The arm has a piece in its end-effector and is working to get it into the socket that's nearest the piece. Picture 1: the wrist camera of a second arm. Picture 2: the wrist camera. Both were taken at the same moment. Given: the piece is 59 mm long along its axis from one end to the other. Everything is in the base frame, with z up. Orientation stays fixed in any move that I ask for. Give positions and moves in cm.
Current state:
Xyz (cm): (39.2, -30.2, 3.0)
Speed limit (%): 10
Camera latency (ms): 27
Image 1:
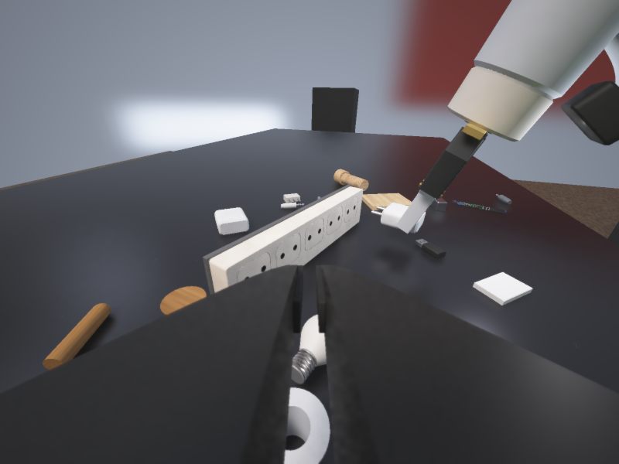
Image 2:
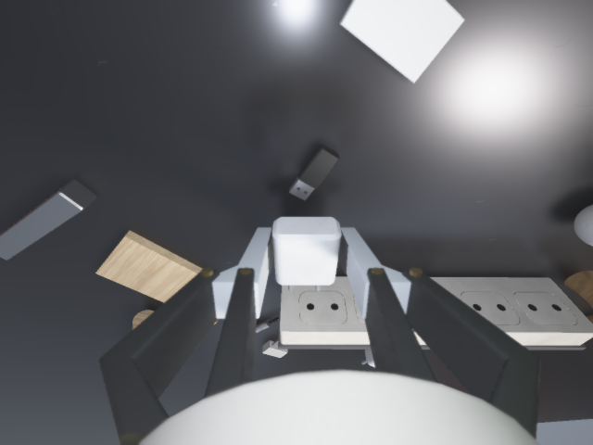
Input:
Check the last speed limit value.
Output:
10%
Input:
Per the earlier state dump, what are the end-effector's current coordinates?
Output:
(39.2, -30.2, 3.0)
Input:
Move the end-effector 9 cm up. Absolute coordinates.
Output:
(39.2, -30.2, 12.0)
